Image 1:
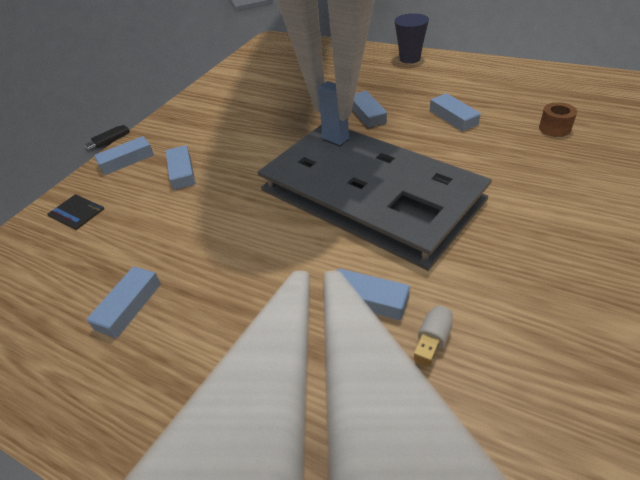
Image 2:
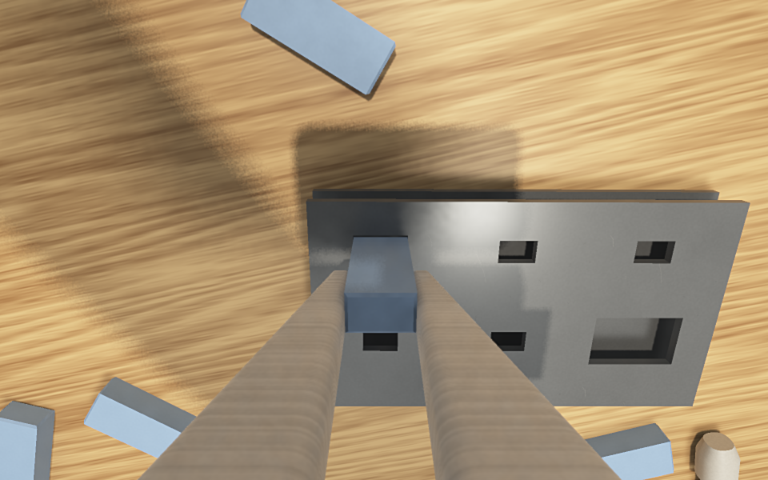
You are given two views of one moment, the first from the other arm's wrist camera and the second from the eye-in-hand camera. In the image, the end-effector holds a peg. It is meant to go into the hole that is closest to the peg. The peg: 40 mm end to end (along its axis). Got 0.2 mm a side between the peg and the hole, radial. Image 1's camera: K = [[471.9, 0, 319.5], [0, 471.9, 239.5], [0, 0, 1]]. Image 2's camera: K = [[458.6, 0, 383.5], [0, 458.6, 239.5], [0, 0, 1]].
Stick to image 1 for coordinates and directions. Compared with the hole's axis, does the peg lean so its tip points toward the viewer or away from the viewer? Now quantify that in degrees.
toward, 1 degree

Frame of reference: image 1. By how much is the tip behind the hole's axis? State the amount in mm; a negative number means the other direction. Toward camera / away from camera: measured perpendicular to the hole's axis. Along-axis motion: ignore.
0
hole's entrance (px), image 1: (335, 139)
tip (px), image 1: (335, 139)
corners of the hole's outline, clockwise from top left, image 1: (322, 139), (331, 133), (349, 139), (340, 146)
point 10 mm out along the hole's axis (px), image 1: (334, 127)
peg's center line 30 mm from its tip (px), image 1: (333, 100)
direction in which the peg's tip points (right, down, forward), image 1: [0.08, 0.72, 0.69]
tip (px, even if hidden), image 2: (380, 252)
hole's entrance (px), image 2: (380, 251)
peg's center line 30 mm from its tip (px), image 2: (380, 295)
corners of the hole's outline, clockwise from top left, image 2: (353, 235), (407, 235), (407, 267), (353, 267)
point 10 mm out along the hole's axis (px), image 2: (380, 264)
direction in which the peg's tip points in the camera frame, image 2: [-0.01, -0.32, 0.95]
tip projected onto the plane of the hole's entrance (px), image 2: (380, 251)
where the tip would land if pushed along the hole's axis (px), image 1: (335, 139)
